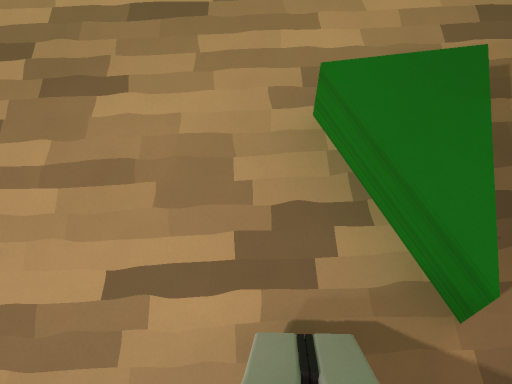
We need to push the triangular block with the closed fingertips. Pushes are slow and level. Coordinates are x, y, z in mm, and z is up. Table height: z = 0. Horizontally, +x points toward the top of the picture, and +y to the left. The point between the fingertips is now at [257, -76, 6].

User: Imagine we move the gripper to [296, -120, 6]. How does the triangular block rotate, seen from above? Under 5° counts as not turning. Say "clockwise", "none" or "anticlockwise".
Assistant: anticlockwise
